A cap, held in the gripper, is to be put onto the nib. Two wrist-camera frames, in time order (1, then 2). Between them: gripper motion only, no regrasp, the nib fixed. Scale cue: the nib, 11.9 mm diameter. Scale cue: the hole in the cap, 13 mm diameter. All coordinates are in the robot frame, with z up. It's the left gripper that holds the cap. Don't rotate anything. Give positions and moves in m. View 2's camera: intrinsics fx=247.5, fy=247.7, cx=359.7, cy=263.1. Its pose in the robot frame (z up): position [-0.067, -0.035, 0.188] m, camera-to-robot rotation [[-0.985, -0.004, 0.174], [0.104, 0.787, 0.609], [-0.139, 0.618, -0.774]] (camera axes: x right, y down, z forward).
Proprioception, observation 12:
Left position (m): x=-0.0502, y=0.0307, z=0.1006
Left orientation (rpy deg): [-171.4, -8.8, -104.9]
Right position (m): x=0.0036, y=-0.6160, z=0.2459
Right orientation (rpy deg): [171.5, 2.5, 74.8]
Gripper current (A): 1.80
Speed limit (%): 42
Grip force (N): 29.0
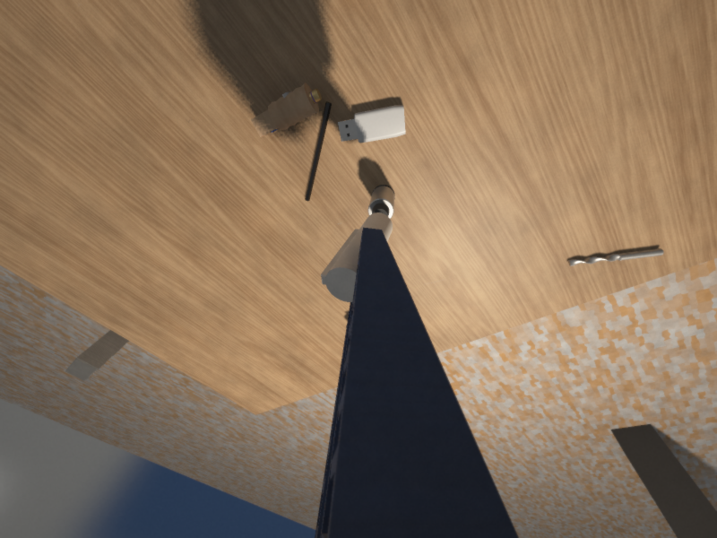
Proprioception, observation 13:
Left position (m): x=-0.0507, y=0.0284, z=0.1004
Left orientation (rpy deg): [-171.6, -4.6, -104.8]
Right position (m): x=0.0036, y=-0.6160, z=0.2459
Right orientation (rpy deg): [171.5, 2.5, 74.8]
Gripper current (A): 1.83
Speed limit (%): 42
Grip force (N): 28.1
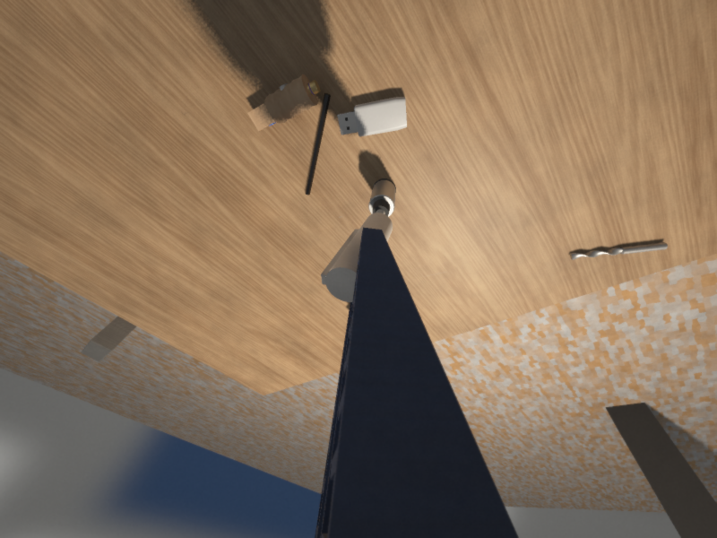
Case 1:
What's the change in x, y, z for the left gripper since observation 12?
x=-0.0005, y=-0.0023, z=-0.0002

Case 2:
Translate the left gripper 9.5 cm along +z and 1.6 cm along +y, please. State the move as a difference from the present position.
x=0.0000, y=0.0160, z=0.0950

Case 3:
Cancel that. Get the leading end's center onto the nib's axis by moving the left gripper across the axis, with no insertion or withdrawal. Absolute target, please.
x=-0.0491, y=0.0346, z=0.1004
